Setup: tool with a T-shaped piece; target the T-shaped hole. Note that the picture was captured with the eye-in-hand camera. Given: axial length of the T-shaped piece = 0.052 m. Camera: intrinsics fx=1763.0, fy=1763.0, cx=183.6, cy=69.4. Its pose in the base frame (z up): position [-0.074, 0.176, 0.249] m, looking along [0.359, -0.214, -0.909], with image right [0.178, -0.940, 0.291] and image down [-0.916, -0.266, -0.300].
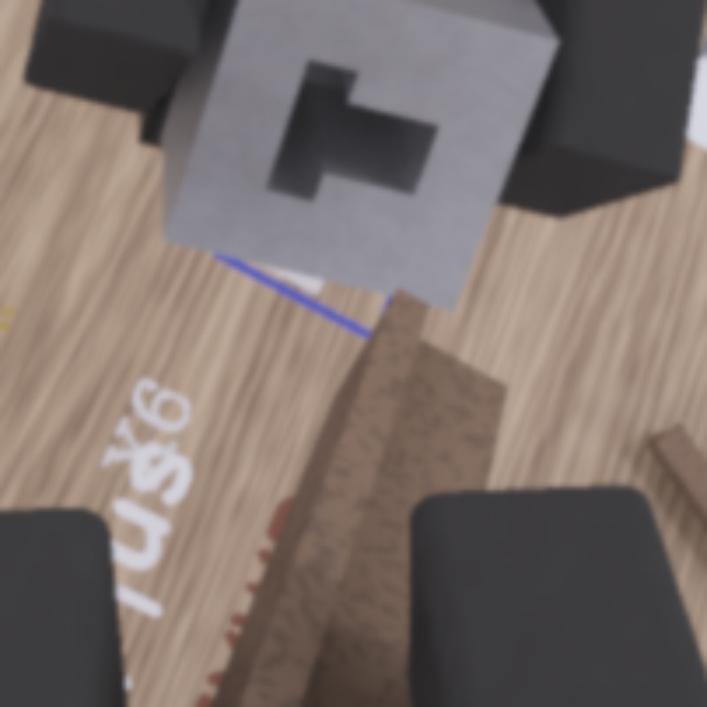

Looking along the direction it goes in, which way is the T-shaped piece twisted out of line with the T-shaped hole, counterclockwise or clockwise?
It's twisted 8° clockwise out of line.
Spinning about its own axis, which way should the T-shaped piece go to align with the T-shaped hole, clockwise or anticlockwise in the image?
It should go anticlockwise.
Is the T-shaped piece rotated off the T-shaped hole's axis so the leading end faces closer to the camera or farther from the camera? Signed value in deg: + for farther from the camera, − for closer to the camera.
9
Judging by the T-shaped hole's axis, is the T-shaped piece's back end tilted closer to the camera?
Yes
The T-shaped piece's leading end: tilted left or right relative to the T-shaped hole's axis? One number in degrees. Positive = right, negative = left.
15
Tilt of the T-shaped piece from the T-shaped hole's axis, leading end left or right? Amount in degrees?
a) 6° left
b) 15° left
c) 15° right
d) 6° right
c
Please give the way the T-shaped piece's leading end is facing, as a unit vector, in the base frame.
[0.65, -0.37, -0.67]
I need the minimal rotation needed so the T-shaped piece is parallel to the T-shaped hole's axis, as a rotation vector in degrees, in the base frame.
[13, 1, 11]
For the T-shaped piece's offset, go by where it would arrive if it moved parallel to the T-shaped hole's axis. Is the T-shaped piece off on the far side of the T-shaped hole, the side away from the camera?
Yes
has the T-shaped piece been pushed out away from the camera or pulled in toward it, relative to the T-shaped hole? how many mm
pushed out away from the camera, 9.0 mm
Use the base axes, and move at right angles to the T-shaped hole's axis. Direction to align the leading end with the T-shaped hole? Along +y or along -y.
+y
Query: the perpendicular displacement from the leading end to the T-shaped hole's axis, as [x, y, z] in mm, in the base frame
[5.5, 5.5, 4.5]
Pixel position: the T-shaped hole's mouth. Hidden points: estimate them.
(357,143)
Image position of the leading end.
(428,377)
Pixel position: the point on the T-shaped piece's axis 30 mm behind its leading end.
(334,689)
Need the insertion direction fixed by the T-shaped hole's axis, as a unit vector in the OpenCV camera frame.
[-0.02, -0.38, 0.93]
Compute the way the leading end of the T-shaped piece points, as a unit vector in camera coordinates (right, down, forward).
[0.26, -0.29, 0.92]
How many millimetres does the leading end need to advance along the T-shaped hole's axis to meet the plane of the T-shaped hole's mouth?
14.7 mm
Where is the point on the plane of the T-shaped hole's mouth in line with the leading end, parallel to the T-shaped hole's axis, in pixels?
(395,258)
